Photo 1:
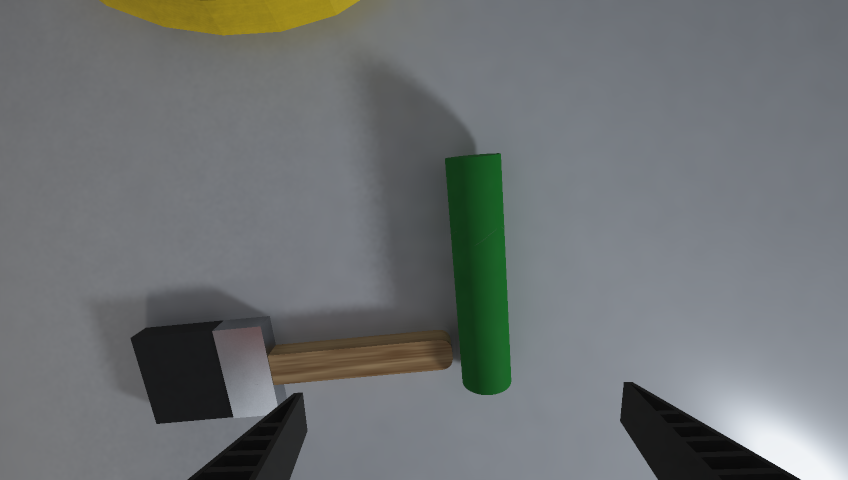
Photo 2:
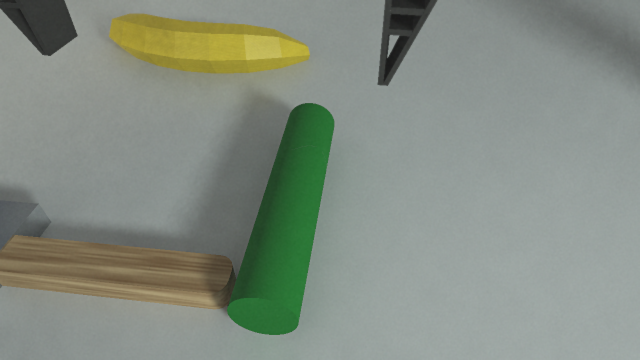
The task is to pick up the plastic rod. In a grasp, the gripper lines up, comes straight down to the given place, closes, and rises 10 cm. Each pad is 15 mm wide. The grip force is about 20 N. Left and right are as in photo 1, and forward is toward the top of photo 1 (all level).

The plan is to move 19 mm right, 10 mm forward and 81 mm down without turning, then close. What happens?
It's held firmly, and lifts cleanly.

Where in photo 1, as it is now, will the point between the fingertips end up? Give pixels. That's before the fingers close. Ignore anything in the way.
[484, 290]

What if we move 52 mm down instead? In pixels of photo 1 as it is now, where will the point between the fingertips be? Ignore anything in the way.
[451, 332]

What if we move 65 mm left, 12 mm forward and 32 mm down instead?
[292, 329]

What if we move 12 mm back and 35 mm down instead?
[454, 377]
